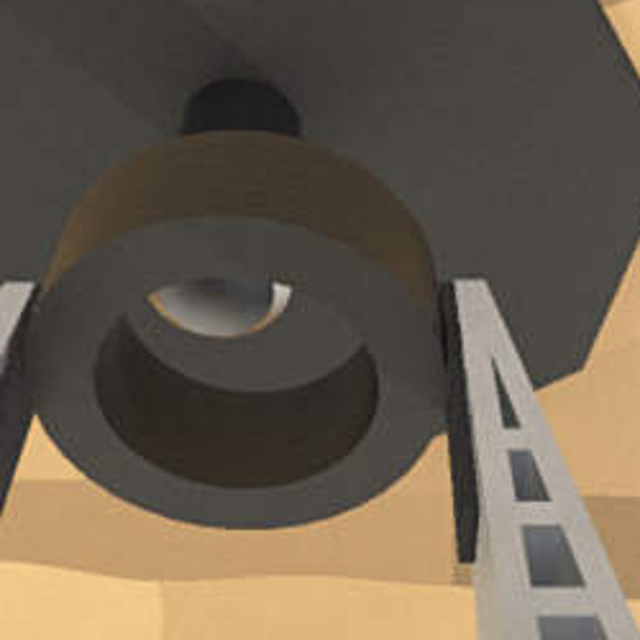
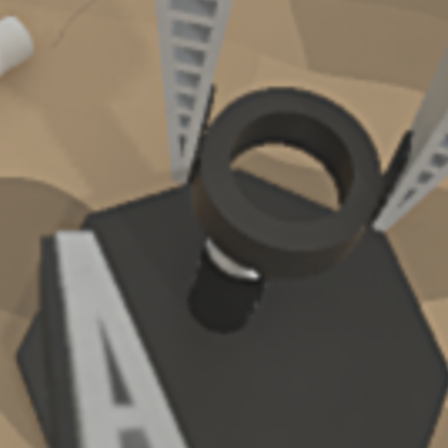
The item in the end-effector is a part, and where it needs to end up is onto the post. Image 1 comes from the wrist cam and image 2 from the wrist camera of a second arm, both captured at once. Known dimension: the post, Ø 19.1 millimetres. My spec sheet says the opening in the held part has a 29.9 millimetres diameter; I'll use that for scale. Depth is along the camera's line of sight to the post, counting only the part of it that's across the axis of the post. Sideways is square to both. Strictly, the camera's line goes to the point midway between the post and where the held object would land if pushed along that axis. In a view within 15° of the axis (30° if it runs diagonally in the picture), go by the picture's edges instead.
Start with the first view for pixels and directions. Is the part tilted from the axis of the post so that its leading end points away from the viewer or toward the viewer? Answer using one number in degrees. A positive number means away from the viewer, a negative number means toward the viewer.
0
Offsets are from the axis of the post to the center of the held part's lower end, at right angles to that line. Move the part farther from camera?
Yes
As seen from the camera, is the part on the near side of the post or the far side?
near
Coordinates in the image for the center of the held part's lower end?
[249, 297]
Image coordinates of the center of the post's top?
[215, 289]
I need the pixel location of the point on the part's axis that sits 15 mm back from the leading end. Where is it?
[238, 383]
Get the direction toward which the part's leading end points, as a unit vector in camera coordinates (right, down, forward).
[-0.01, -0.63, 0.77]
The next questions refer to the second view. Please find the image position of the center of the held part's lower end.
[279, 198]
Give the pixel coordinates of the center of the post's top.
[245, 238]
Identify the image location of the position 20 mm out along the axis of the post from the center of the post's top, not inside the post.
[259, 201]
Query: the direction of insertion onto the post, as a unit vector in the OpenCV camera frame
[0.04, 0.40, 0.92]
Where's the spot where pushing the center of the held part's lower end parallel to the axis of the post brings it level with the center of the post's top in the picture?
[271, 218]
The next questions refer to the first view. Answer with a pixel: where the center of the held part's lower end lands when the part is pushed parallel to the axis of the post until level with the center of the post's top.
[255, 243]
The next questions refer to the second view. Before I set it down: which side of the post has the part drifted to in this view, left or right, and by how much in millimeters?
Right, 4 millimeters
